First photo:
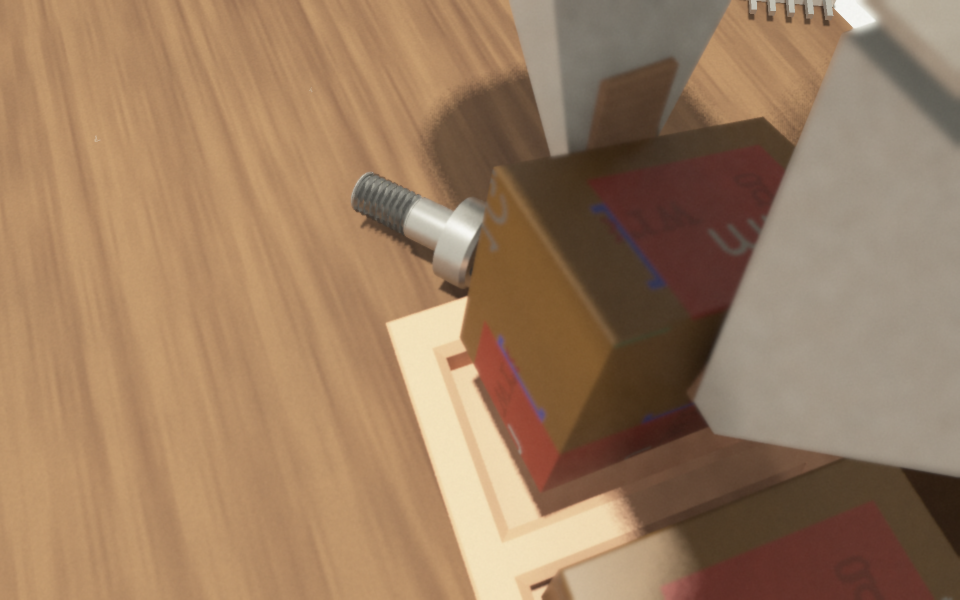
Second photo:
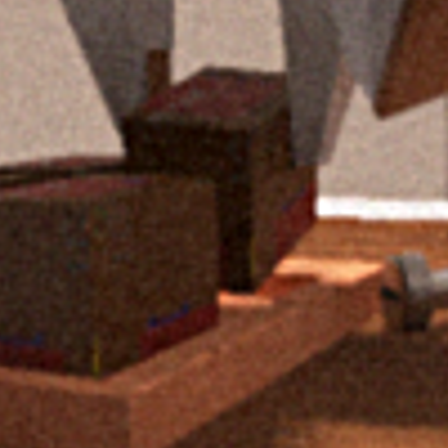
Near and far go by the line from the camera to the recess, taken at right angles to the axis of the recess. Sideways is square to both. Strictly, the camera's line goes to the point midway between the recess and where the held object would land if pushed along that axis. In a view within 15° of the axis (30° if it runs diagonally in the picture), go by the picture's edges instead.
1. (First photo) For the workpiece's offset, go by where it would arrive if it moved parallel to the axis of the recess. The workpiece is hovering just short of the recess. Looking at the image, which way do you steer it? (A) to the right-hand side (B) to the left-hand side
B

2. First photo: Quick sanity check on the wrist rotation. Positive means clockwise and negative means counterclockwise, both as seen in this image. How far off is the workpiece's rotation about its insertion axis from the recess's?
-4°

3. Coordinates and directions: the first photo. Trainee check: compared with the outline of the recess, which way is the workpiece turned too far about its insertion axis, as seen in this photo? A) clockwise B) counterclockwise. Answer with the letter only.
B

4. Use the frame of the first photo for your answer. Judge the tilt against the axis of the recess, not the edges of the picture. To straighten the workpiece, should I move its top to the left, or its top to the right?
Top to the left

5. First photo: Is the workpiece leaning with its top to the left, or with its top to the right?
Top to the right

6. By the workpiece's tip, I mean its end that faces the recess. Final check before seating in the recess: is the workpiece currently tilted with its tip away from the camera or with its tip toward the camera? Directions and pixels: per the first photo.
It is tilted with its tip 15° toward the camera.

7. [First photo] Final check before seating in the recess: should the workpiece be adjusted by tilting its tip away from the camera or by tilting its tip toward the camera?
It should be adjusted by tilting its tip 15° away from the camera.

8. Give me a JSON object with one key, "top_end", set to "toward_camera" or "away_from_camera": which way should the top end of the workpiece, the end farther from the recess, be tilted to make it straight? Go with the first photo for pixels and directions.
{"top_end": "toward_camera"}

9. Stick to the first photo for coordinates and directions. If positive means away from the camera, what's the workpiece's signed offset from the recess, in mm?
+1 mm

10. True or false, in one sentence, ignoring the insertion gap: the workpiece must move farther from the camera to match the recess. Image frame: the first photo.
False, it must not move farther from the camera.

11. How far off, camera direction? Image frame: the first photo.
1 mm too far from the camera.
